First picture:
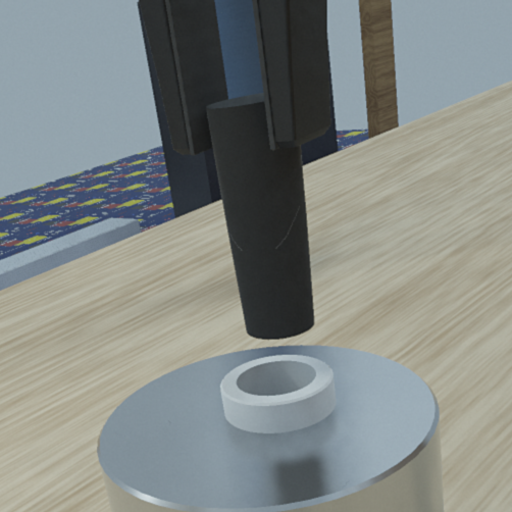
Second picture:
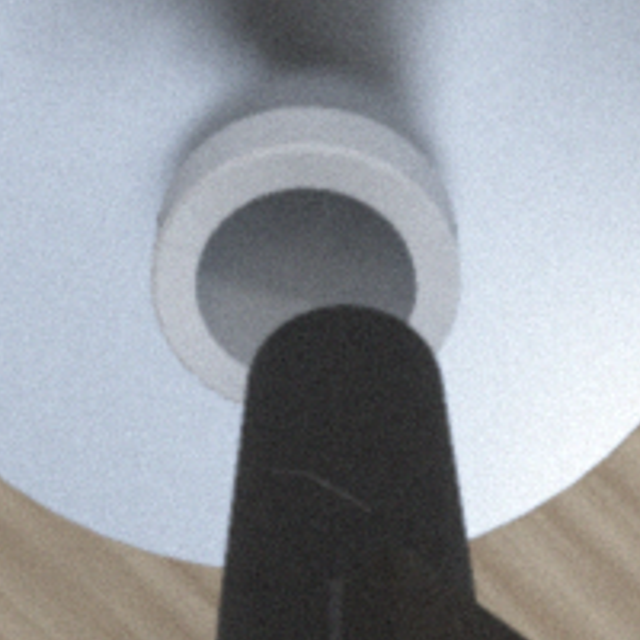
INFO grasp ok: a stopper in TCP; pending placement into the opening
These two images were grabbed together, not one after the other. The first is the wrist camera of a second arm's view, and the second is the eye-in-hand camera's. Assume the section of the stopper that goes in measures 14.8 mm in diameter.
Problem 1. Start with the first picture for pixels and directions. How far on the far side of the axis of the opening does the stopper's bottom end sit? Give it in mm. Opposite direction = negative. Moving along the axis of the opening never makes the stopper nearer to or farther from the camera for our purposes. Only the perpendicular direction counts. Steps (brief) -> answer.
The first picture: tip at [280, 326], opening at [275, 377]
The second picture: tip at [344, 391], opening at [305, 287]
Let g be the gap along the axis, d the offset away from the first picture's camera, and s the offset to the right in the first picture
s ≈ 2.2 mm
In the first picture it looks 9.8 mm out along the axis: 0.91 g + 0.42 d = 9.8
In the second picture it looks 2.7 mm across the axis (right is positive): 0.99 d - 0.12 s = 2.7
Solving: g = 9.4 mm, d = 3.0 mm
Answer: 3.0
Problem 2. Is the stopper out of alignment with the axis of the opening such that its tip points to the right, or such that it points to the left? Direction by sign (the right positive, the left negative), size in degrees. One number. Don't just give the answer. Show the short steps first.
Tip at [280, 326]
30 mm back along its center line: [259, 171]
If it were straight, that would be at [259, 171]
The difference has a component of 0.0 px to the right
At about 5.64 px/mm, that's 0.0 / 5.64 = 0.0 mm
Its back end leans asin(0.0 / 30) = 0° that way
Answer: 0
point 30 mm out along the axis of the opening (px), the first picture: [255, 228]
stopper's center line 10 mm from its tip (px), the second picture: [346, 479]
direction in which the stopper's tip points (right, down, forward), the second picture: [0.00, -0.34, 0.94]
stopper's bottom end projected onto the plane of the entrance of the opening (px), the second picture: [343, 318]
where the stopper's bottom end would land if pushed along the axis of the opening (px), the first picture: [285, 369]
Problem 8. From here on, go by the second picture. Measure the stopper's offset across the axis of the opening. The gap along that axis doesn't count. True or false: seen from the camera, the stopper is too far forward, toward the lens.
False
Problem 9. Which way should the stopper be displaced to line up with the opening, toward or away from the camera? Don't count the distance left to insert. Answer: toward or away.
toward
